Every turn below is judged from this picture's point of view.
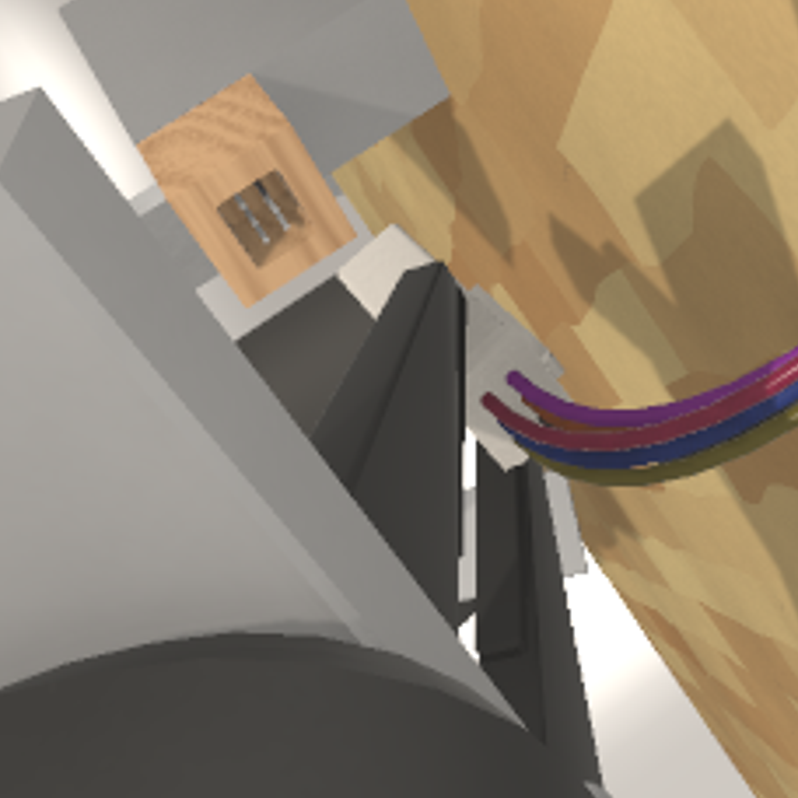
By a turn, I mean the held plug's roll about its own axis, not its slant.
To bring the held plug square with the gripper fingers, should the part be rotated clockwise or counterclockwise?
Clockwise
